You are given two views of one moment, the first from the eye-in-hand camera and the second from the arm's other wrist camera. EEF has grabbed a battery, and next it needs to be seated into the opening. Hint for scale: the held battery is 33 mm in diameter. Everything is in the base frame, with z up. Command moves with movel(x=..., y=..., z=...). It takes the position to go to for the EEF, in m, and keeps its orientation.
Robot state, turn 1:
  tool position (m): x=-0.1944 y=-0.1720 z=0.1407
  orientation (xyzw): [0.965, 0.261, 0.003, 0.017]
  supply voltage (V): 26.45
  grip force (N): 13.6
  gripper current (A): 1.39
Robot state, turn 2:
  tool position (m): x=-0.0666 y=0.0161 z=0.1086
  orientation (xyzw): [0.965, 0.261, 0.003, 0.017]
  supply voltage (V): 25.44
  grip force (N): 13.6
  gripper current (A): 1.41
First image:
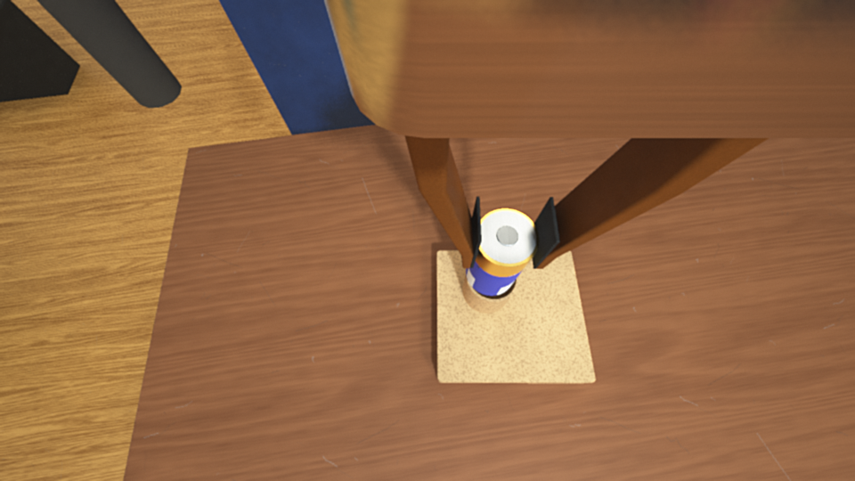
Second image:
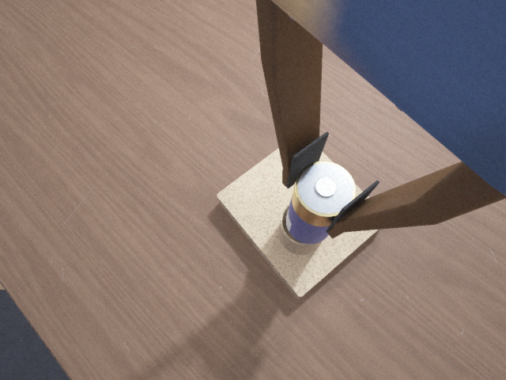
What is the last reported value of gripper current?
1.41 A
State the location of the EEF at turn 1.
x=-0.1944 y=-0.1720 z=0.1407
